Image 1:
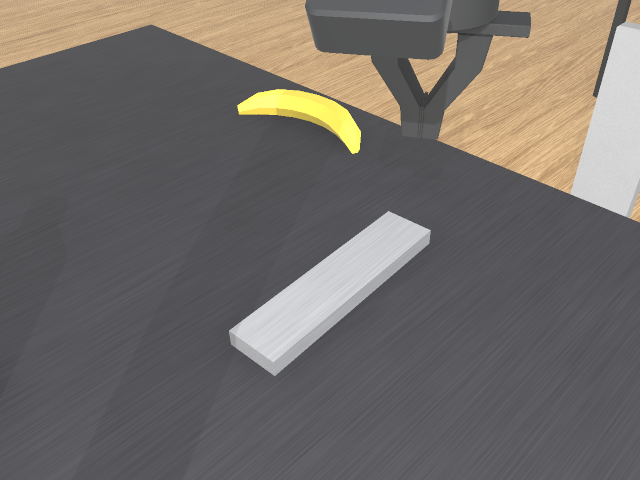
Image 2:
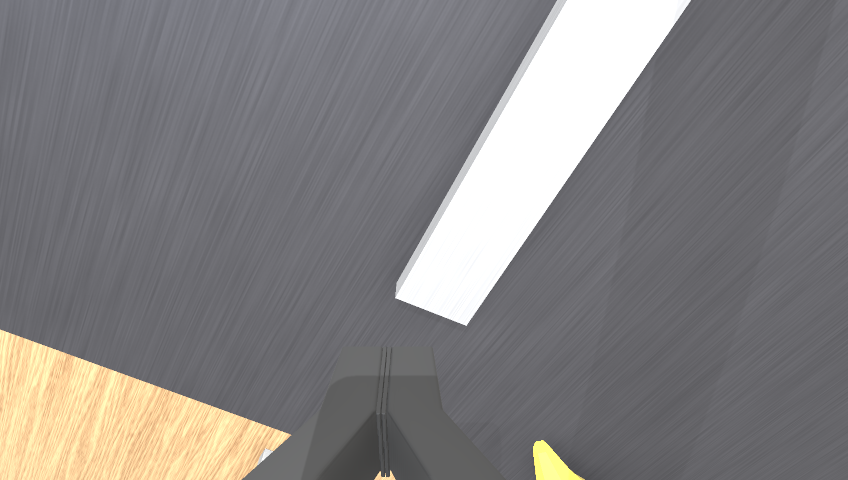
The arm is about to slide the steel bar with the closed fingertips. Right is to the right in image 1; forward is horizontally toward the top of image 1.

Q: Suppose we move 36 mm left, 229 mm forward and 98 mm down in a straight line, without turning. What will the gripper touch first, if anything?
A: Nothing
